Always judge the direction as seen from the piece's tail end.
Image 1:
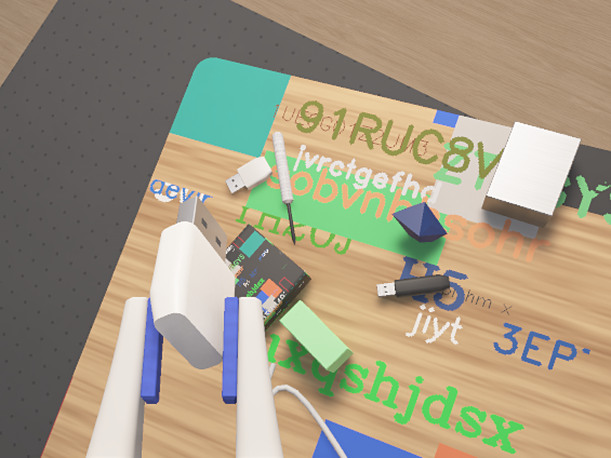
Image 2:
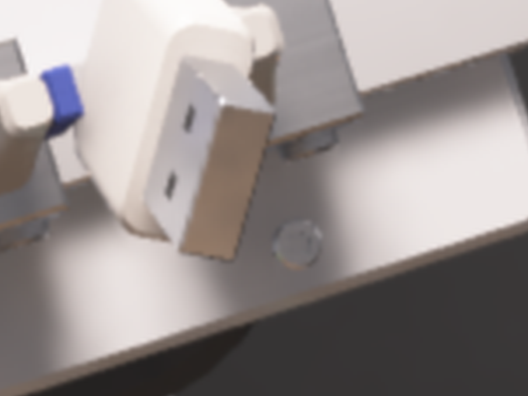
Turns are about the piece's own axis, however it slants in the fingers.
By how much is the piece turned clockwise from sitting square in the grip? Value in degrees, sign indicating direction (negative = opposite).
-29
